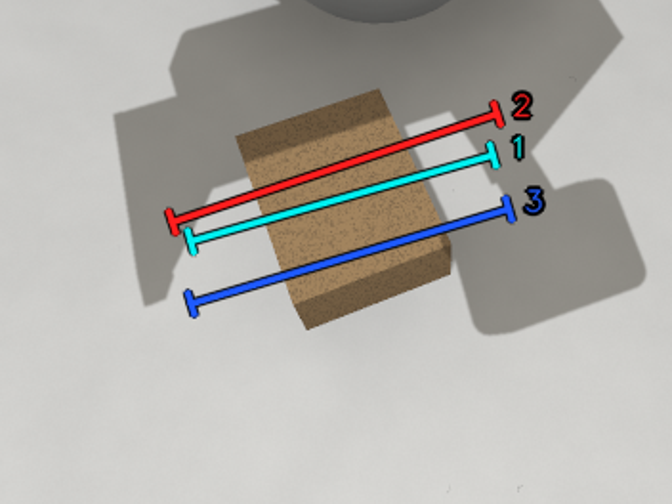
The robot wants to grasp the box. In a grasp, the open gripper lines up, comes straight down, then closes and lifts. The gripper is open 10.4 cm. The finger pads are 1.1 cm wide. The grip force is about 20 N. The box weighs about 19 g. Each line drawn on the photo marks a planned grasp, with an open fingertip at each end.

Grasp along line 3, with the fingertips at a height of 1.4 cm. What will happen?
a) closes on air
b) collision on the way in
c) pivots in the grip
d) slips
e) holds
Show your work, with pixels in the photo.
Open fingertips: [191, 303] and [508, 209]
Way in: clear.
The fingers overlap it by 1.1 cm from their tips.
Width at the pads: 5.0 cm
Once gripped, the pads press on it head-on.
Weight: about 19 g
Center of mass: [343, 206], 1.9 cm horizontally from the middle of where it's gripped
The pads can hold that.
Answer: e
